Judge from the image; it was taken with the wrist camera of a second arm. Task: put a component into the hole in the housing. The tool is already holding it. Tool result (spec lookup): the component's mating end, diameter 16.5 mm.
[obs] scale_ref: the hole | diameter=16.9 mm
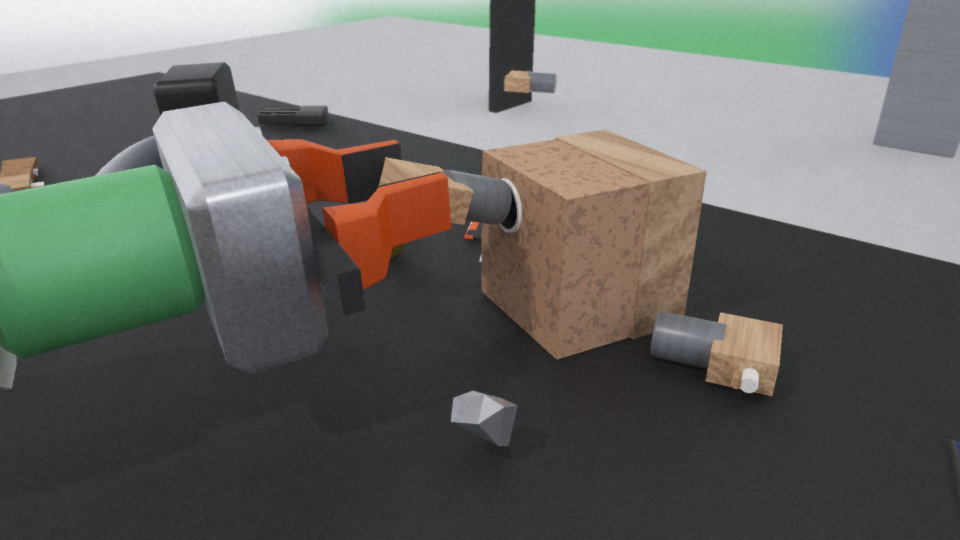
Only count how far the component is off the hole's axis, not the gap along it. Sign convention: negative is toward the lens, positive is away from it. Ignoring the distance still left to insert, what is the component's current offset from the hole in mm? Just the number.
-2.0
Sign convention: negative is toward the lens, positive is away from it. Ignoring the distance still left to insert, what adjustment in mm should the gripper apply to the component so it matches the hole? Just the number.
2.0
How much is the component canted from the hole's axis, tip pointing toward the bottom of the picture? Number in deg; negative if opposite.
16
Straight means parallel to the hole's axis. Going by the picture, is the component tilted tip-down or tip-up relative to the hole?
tip-down
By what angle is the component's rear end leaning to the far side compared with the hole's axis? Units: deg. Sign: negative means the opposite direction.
-7
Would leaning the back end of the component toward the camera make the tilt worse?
Yes
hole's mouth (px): (505, 206)
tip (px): (498, 202)
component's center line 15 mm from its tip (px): (463, 196)
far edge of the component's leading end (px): (487, 203)
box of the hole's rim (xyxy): [494, 183, 516, 229]
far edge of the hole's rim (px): (494, 208)
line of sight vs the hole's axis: 62 degrees
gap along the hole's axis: 3.2 mm
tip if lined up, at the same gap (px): (497, 208)
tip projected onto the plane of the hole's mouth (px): (506, 200)
